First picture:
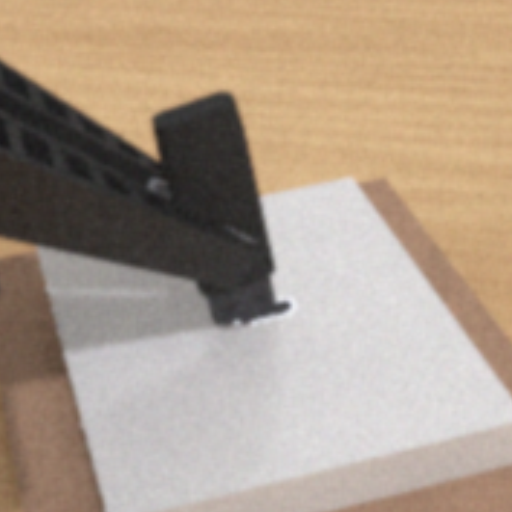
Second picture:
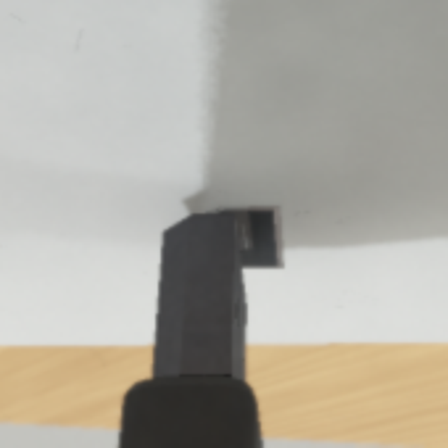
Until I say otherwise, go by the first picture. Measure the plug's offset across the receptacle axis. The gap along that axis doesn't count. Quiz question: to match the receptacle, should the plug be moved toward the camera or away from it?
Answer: Away from it

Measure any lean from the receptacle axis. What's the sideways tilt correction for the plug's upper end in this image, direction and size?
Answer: Right, 8°

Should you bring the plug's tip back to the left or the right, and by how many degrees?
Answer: The left, 8°

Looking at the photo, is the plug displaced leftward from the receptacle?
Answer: Yes
